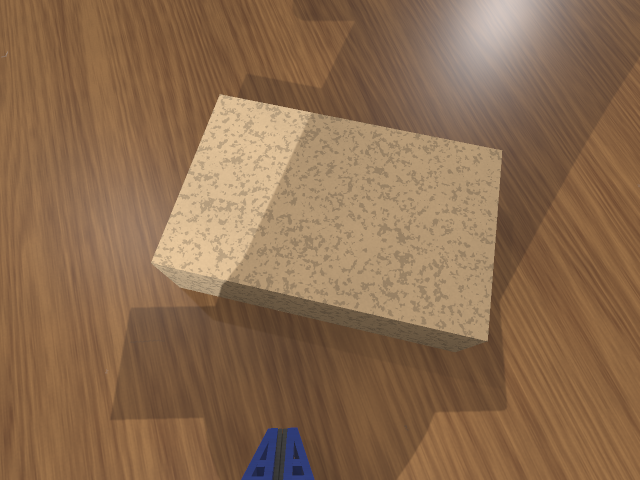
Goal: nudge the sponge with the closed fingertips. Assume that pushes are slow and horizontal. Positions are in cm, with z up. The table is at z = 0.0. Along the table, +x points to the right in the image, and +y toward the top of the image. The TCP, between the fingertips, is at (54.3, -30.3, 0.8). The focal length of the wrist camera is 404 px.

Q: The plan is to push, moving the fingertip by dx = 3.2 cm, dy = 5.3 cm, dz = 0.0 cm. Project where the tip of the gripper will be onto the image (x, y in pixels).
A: (375, 274)

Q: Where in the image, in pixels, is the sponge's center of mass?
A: (335, 221)

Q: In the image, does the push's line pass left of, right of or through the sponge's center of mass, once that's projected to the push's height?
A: Right of it

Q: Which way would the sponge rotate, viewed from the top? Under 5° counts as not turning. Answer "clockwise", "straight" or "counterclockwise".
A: counterclockwise

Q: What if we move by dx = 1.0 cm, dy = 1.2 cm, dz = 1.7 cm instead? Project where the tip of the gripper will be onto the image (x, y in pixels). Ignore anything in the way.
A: (315, 393)

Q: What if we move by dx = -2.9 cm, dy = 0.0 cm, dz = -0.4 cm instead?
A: (195, 433)
